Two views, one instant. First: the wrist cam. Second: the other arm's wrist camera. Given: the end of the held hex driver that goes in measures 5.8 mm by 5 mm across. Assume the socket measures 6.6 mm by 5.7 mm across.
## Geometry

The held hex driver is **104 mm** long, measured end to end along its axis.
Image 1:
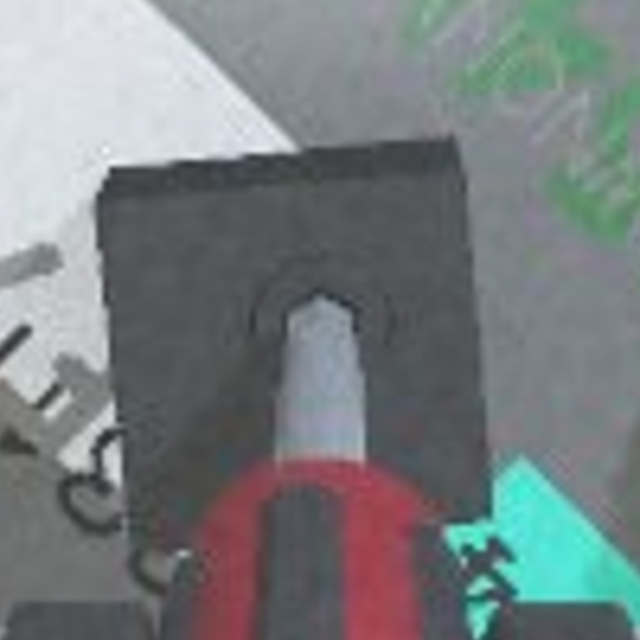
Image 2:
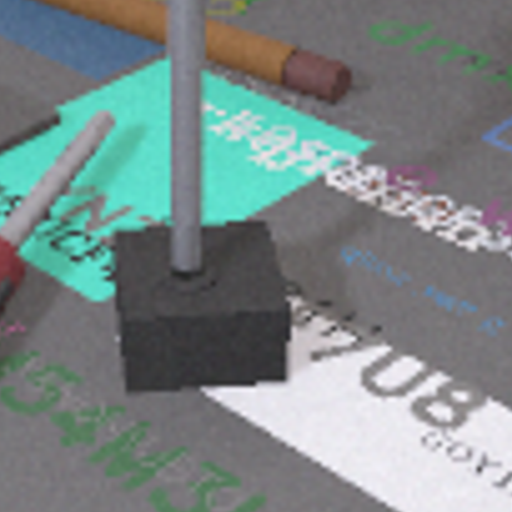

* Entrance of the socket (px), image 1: (321, 328)
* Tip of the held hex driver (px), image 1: (320, 330)
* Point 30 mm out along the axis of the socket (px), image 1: (321, 429)
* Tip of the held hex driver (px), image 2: (187, 264)
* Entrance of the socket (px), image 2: (187, 271)
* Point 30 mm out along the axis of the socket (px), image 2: (186, 125)
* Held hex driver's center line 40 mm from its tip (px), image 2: (187, 64)
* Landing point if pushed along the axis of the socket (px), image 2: (187, 271)
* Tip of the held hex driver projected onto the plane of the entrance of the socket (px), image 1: (320, 326)
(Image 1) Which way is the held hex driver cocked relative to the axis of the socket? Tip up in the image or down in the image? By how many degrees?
0°
